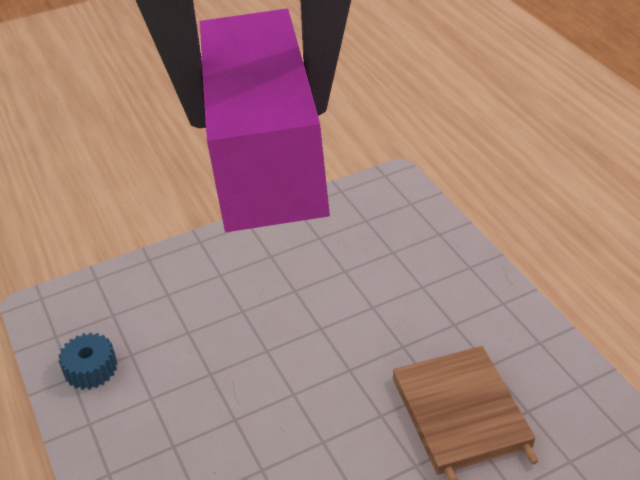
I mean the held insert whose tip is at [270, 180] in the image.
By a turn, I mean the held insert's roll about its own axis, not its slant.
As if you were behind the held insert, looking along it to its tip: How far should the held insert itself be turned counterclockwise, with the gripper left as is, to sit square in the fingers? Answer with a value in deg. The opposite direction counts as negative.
3
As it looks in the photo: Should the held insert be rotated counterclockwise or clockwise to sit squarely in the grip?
clockwise
